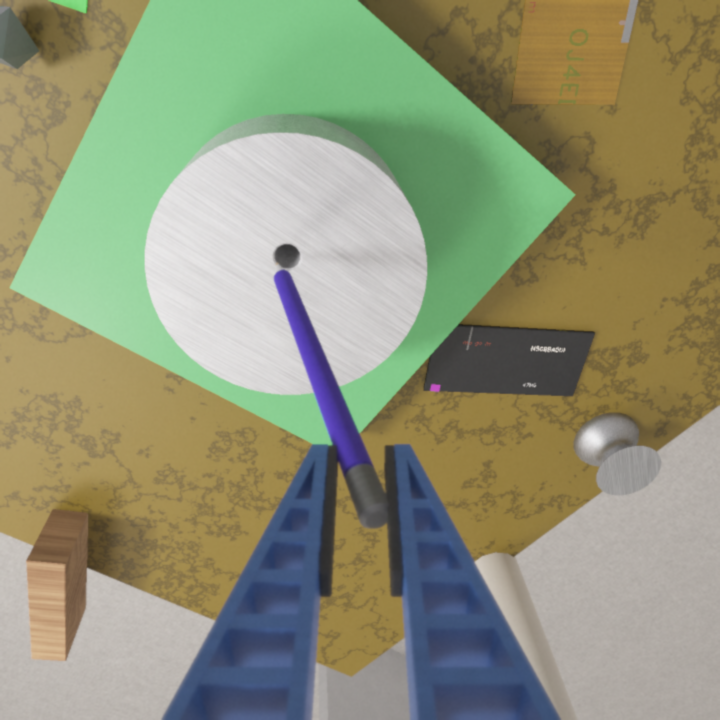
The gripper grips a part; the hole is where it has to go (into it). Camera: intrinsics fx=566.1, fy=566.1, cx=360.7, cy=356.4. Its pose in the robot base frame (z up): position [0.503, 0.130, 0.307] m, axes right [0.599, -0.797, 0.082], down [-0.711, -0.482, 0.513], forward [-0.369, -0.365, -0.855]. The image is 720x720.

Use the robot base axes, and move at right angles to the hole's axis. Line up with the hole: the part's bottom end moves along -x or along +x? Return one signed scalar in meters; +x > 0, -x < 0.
+0.0012
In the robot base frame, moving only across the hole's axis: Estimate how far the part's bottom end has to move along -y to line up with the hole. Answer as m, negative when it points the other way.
+0.0039
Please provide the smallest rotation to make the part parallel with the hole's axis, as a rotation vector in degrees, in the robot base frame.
[-9, -6, 0]
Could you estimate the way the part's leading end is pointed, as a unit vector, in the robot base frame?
[-0.10, 0.16, -0.98]
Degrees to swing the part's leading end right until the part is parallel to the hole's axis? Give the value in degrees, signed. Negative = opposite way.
+11
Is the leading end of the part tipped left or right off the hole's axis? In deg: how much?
11° left
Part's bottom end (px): (276, 263)
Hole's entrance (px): (287, 257)
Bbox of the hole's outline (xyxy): [274, 244, 300, 269]
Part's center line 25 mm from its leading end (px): (286, 289)
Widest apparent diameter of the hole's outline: 27 px
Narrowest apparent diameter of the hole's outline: 25 px
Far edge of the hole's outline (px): (286, 269)
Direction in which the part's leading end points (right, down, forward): [-0.27, -0.51, 0.82]
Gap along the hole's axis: 0.0103 m
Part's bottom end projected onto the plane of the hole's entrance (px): (277, 254)
